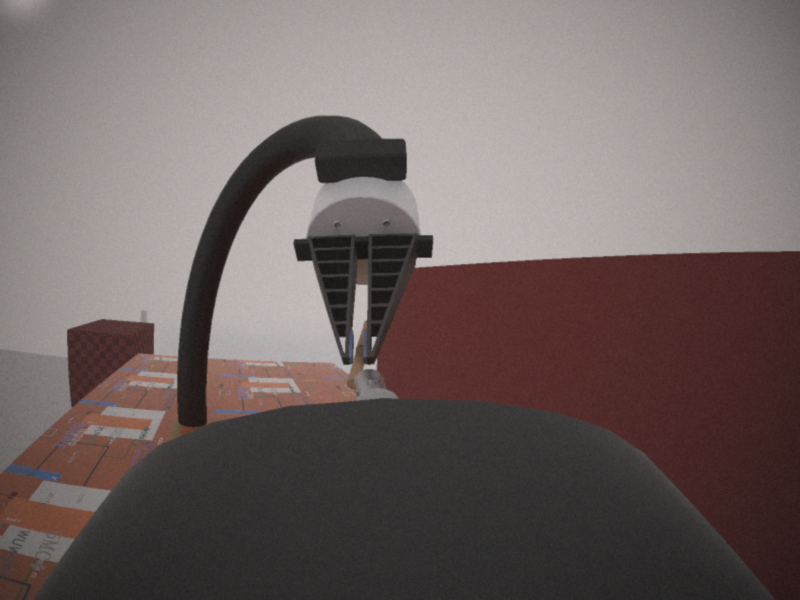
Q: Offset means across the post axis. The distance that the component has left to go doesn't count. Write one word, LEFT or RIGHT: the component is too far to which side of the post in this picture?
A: RIGHT

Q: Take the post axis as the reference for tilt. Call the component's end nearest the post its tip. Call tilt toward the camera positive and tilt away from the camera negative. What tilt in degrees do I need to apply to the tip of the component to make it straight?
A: +9°

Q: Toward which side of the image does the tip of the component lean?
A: Left

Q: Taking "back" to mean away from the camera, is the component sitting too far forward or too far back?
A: too far forward

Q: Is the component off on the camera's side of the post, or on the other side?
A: the camera's side

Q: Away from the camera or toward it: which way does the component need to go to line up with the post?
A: away
